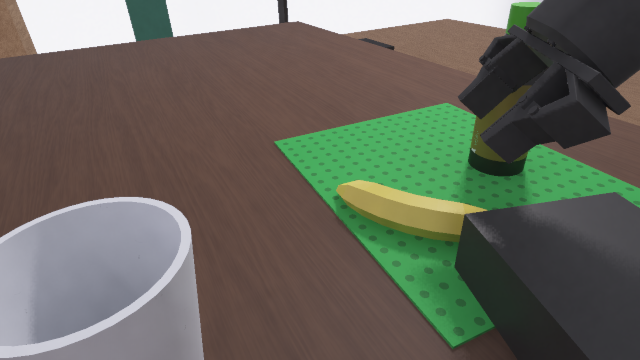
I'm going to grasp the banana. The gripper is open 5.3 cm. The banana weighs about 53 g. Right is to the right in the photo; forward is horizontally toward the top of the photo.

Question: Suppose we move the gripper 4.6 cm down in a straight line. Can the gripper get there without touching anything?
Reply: No
